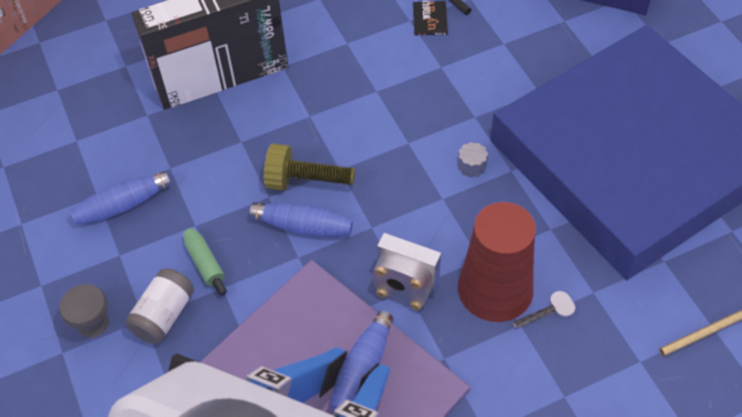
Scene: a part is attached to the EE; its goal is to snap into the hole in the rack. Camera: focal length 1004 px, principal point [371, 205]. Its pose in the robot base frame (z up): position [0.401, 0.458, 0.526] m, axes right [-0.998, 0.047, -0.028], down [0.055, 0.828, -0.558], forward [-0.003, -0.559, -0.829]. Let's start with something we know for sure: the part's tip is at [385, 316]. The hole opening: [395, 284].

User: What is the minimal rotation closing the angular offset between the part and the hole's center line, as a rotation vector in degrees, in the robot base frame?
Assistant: [-4, 2, 1]

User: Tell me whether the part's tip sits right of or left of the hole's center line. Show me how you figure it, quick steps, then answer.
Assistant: Tip at [385, 316], hole at [395, 284]
Gap along the axis ≈ 21.9 mm
Pushed straight in, it lands at [400, 284]
Its miss has a component of 4.6 px right
Scale that way ≈ 1.75 px/mm
Offset = 4.6 / 1.75 = 2.6 mm
=> Right

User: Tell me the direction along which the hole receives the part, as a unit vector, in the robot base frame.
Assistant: [-0.44, -0.90, 0.00]

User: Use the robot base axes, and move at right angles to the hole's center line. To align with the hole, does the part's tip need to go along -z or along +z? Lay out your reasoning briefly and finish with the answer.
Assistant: Move right ≈ -2.7 mm, along [-0.88, 0.43, -0.22]
Move farther from the camera ≈ 3.0 mm, along [0.19, -0.10, -0.98]
z: -2.7 × -0.22 + 3.0 × -0.98 = -2.3 mm
=> -z

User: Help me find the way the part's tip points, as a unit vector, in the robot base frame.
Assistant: [-0.45, -0.89, -0.08]
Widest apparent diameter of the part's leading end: 18 px
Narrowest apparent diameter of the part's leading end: 9 px
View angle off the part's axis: 61°
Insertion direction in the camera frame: [0.40, -0.77, 0.50]
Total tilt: 5°
